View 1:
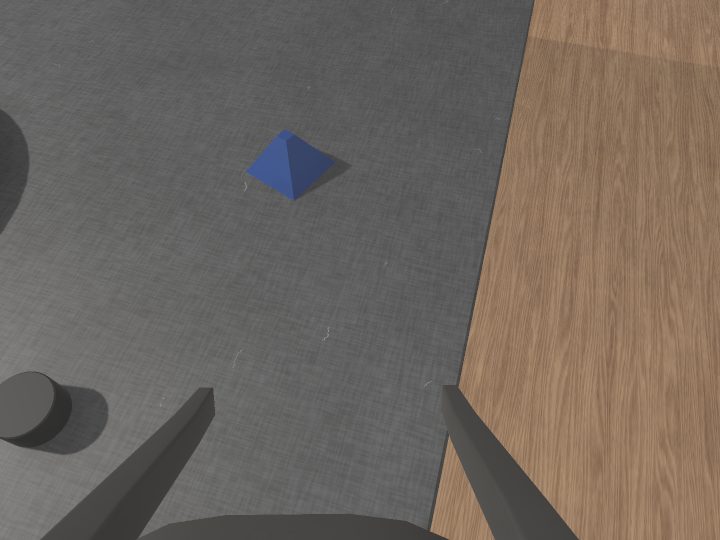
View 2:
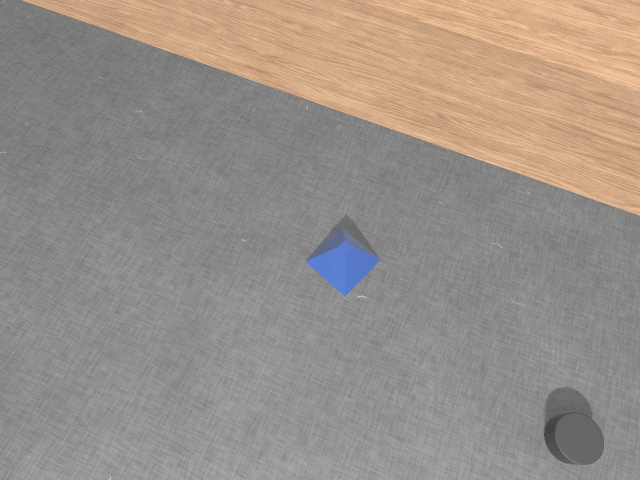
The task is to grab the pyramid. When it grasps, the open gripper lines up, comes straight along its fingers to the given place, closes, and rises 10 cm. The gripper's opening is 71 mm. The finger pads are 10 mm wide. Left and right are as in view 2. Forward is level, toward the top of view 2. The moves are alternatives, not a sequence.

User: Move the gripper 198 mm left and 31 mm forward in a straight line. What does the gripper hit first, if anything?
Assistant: Nothing

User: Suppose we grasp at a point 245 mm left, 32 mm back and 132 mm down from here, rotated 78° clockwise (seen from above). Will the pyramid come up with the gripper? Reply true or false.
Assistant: false
